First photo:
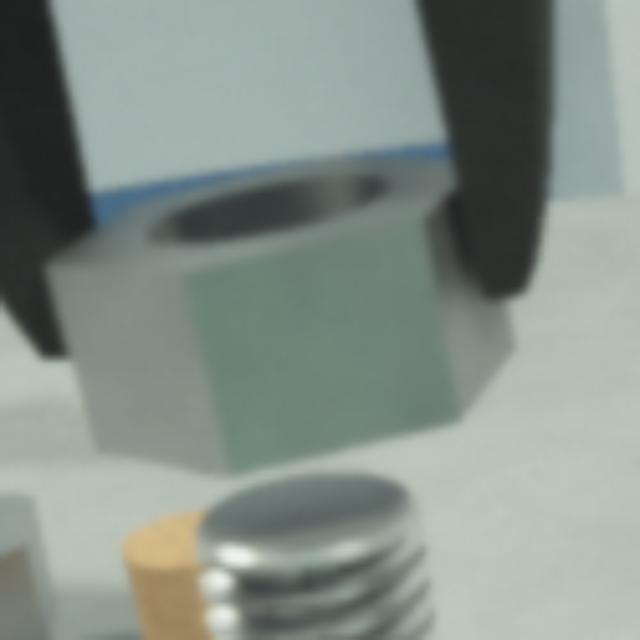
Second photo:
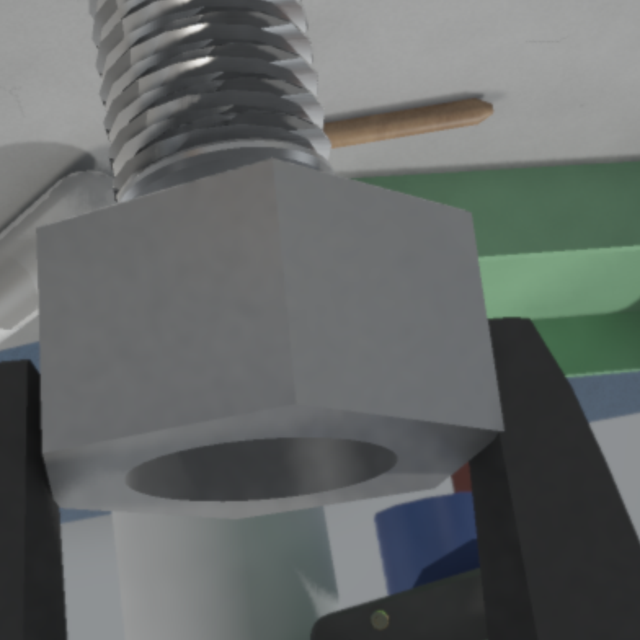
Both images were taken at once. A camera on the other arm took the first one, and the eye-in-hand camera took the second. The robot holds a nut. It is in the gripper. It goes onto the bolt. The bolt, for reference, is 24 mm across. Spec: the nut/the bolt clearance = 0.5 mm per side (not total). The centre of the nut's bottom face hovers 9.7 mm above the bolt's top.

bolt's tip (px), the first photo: (305, 511)
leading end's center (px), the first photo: (308, 399)
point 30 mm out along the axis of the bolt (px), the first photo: (260, 225)
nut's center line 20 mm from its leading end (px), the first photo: (266, 212)
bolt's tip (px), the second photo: (227, 207)
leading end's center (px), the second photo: (242, 267)
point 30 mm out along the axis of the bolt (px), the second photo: (270, 486)
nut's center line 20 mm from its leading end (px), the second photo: (259, 468)
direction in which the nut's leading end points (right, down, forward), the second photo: [-0.06, -0.95, 0.30]
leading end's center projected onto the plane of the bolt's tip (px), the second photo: (228, 178)
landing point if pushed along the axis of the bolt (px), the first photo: (321, 486)

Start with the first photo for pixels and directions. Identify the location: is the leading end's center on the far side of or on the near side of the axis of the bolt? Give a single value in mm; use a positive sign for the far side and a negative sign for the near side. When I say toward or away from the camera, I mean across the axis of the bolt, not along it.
6.3

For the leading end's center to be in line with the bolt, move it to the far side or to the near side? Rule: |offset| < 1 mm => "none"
near side

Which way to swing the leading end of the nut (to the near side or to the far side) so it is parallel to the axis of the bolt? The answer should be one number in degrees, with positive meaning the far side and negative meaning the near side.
1

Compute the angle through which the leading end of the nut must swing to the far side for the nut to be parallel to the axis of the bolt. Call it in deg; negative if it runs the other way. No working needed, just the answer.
1

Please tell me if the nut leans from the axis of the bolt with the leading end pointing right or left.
right

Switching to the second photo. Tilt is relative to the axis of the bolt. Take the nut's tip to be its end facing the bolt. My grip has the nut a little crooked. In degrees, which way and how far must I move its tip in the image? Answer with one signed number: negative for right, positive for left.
4°

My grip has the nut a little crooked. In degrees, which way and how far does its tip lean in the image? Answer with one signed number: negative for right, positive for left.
-4°
